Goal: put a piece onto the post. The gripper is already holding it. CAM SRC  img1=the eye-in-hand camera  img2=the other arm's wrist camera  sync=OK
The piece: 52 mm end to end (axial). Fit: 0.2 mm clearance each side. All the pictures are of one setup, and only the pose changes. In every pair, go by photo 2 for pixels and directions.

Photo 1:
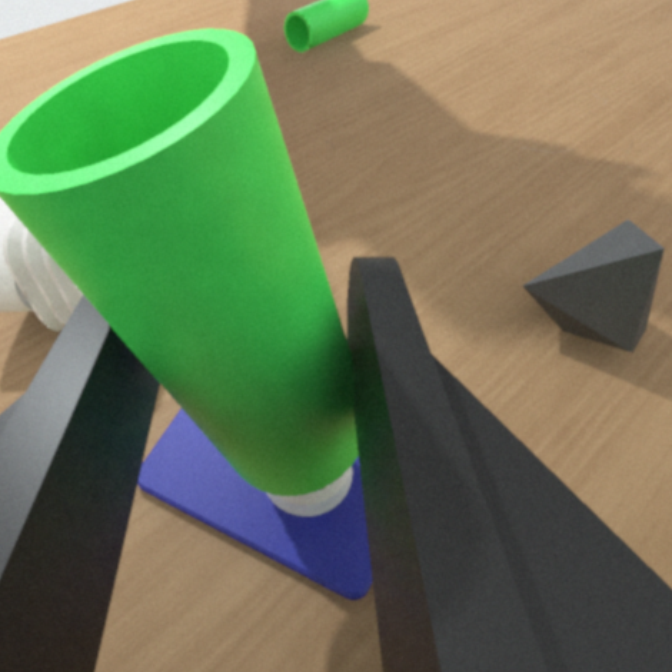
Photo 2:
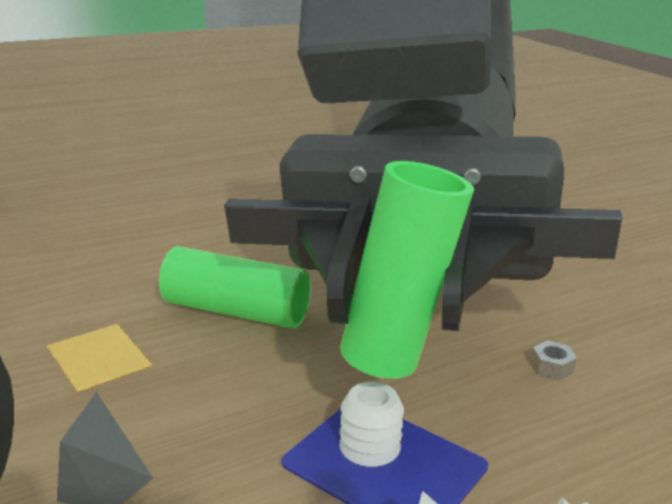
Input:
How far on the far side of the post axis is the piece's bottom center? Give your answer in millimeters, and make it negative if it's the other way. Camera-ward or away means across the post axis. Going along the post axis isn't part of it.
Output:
6
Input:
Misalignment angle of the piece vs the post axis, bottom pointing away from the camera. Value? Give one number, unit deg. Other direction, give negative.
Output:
-3
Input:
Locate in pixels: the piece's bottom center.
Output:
(378,355)
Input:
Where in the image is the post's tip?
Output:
(373,396)
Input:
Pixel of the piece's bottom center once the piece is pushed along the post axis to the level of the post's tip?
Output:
(376,383)

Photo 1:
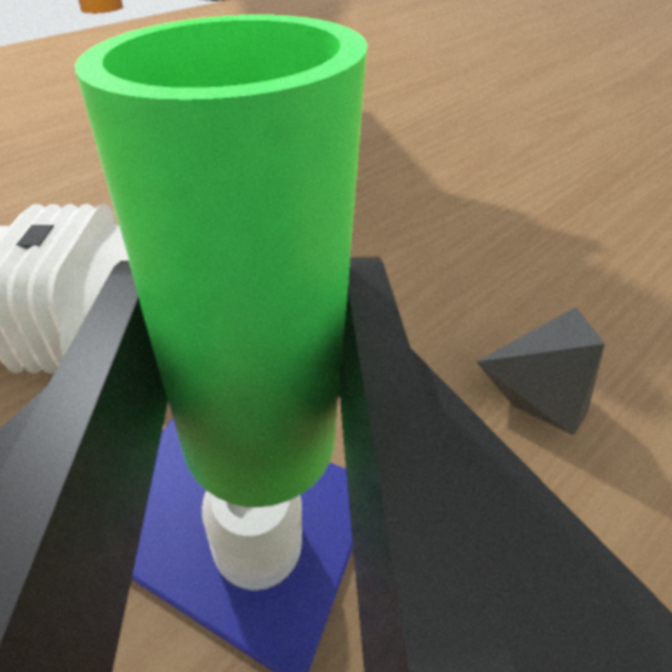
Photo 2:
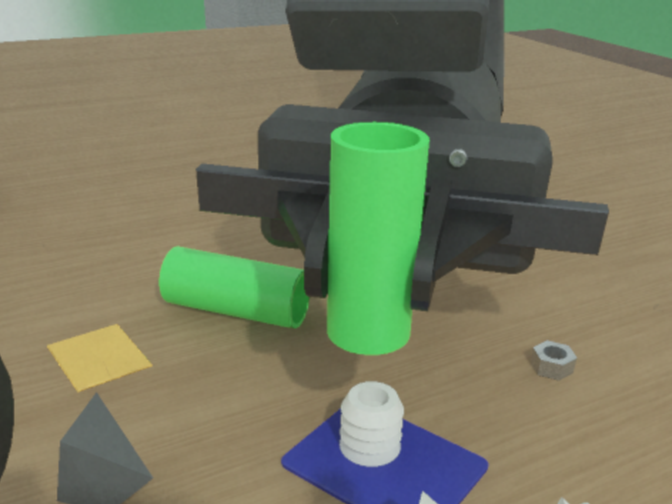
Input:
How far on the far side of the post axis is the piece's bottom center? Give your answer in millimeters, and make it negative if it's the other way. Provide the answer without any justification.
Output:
1
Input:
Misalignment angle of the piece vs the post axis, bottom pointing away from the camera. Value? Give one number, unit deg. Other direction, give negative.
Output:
0
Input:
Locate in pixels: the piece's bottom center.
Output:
(368,332)
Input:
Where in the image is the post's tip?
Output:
(373,396)
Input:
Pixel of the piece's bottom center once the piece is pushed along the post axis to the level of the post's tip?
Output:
(364,393)
